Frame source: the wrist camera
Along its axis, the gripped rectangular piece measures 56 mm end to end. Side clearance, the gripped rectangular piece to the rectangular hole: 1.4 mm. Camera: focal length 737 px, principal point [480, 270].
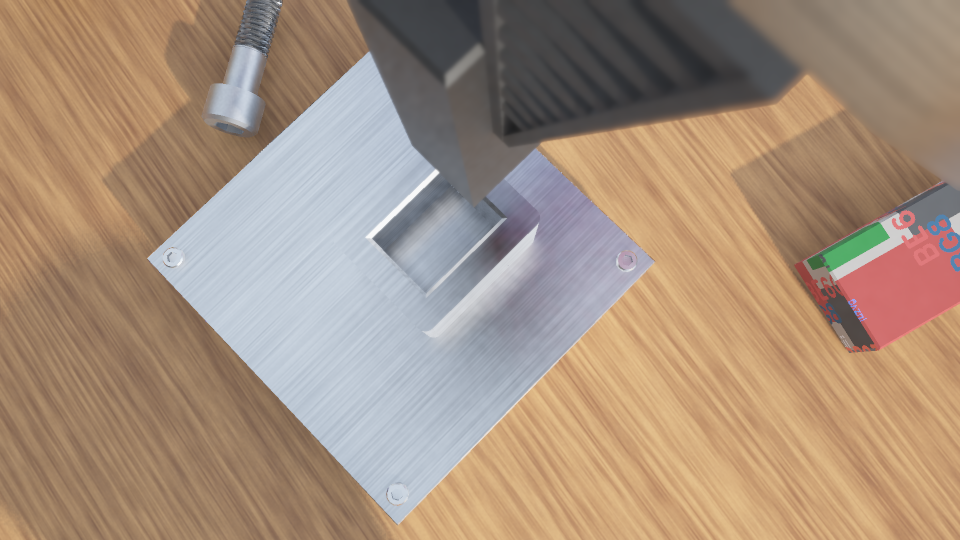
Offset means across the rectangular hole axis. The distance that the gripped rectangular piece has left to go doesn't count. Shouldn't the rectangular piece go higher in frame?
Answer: No

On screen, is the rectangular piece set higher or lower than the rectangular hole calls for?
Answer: higher

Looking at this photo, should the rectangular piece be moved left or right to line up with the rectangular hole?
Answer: It should be moved left.

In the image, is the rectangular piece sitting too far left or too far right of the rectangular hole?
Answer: Right
